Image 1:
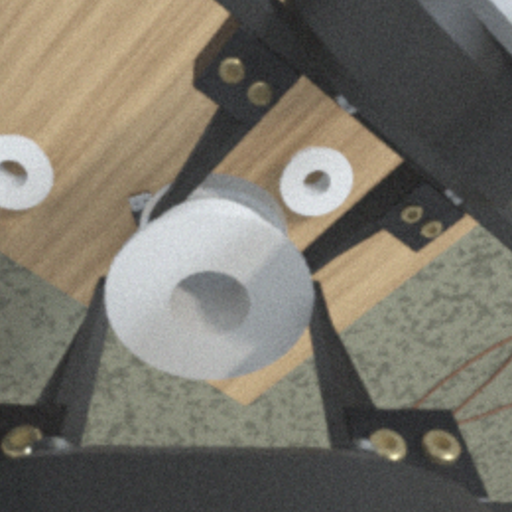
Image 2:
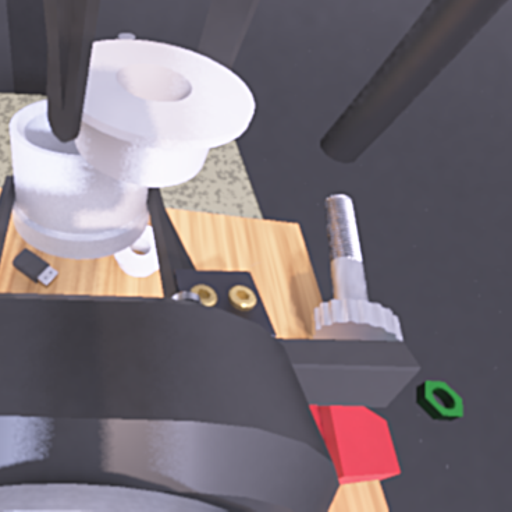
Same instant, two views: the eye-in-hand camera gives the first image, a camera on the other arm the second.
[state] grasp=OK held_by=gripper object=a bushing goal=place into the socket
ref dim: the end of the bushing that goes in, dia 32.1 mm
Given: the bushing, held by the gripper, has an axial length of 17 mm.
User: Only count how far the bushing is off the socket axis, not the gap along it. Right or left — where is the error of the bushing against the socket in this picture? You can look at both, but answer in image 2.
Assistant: Right
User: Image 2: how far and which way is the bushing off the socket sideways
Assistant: 15.3 mm right
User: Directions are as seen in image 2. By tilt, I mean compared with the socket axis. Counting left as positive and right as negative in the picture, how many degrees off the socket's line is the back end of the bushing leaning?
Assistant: -6°
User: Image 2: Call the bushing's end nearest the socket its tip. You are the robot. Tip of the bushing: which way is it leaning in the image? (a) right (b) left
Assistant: b
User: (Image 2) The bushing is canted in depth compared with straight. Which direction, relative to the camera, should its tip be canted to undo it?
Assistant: Toward the camera
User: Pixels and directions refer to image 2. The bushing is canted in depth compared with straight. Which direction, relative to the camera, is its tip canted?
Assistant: Away from the camera
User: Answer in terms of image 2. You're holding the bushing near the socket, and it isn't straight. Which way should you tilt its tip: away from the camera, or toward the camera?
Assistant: toward
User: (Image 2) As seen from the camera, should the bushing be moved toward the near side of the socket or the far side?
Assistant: far
